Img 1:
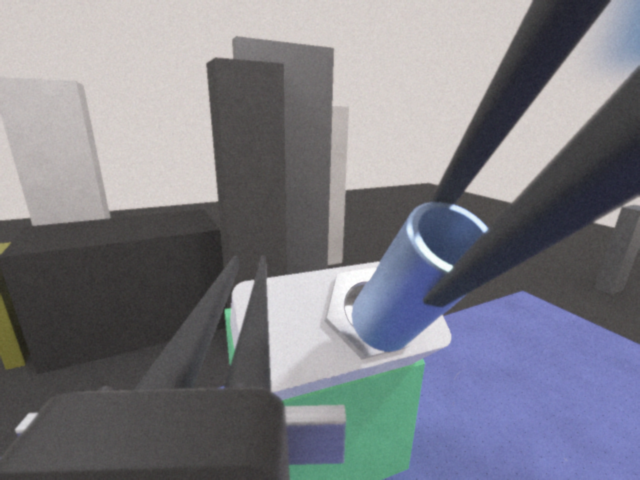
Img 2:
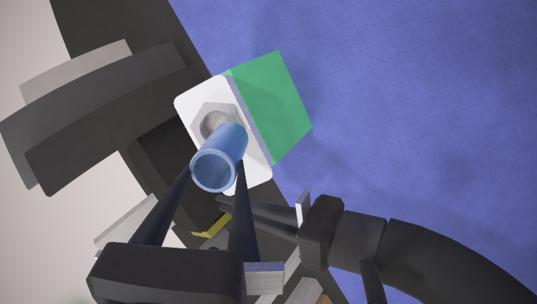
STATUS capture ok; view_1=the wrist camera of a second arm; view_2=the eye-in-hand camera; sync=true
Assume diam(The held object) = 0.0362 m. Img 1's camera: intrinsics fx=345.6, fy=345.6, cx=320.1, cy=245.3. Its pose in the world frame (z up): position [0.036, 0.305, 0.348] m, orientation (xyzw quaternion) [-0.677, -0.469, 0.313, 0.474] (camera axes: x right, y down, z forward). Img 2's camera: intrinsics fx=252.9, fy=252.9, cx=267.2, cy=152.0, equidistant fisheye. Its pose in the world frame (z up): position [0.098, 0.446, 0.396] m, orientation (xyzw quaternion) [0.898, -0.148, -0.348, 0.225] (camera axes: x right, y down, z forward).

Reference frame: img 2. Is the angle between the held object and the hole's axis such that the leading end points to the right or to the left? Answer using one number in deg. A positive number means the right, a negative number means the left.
3
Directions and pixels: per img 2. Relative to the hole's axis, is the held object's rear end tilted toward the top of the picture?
no
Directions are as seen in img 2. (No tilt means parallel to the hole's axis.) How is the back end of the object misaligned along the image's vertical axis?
Tilted down
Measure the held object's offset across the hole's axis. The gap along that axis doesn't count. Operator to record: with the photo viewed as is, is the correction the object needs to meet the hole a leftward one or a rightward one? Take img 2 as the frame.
Leftward
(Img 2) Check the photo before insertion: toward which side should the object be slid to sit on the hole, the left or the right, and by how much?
The left, 19 mm
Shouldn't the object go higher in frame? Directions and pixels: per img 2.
Yes
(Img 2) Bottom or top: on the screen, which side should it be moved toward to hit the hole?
top
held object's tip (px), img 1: (382,319)
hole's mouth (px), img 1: (373,308)
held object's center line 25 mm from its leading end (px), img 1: (400,298)
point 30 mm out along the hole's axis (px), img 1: (392,289)
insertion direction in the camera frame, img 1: [-0.24, 0.52, 0.82]
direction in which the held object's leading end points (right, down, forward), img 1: [-0.21, 0.57, 0.79]
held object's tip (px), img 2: (230,138)
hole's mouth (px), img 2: (216,128)
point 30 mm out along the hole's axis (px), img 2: (211,135)
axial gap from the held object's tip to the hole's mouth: 28 mm
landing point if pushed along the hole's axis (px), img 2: (234,131)
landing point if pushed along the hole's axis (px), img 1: (364,335)
